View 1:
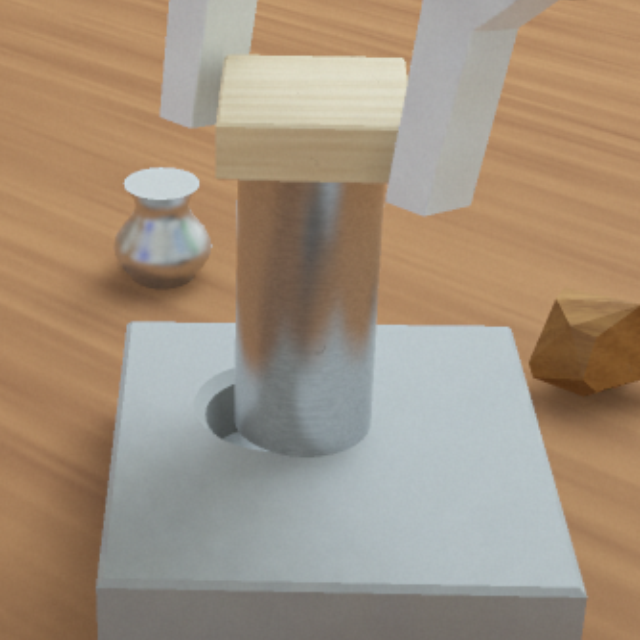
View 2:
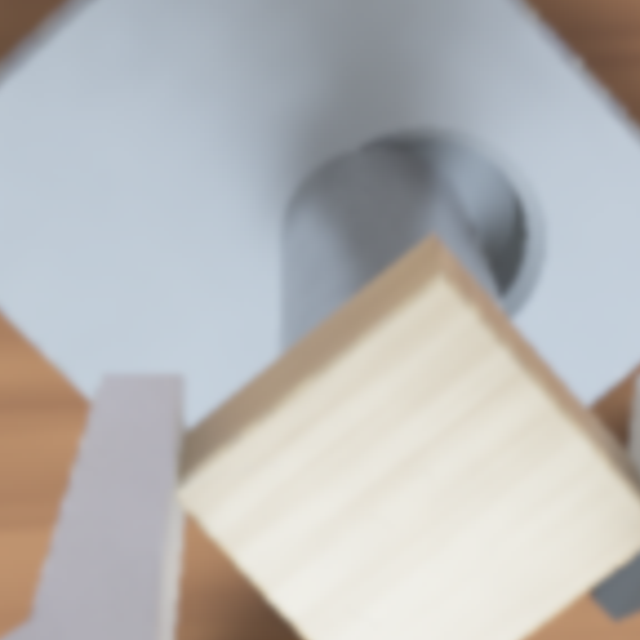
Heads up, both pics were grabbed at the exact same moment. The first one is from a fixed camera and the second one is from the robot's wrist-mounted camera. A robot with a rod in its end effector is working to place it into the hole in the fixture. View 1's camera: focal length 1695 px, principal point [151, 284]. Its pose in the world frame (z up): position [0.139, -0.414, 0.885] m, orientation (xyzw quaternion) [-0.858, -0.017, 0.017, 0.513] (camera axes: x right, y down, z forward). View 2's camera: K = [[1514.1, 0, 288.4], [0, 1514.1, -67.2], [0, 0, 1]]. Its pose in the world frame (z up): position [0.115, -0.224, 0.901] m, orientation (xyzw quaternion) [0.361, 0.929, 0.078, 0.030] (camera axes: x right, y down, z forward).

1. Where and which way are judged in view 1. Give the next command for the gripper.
Move the rod 4.4 mm left and 4.2 mm away from the camera. Then guide it straight in.
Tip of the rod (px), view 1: [302, 418]
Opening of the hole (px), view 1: [277, 405]
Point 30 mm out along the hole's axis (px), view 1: [281, 251]
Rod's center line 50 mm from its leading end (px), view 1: [312, 151]
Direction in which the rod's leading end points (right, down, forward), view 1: [0.01, 0.88, 0.47]
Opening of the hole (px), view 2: [427, 243]
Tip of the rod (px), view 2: [377, 240]
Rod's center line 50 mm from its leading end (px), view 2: [409, 447]
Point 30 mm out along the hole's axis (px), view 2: [453, 351]
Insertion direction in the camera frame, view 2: [0.00, -0.17, 0.99]
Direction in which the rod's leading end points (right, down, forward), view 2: [0.00, -0.17, 0.99]
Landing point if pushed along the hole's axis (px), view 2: [377, 239]
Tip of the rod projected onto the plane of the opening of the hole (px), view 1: [302, 419]
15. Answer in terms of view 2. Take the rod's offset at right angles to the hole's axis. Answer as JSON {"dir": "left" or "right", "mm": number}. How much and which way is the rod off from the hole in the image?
{"dir": "left", "mm": 5.9}
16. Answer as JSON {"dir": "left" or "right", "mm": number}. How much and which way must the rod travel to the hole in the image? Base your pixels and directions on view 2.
{"dir": "right", "mm": 5.9}
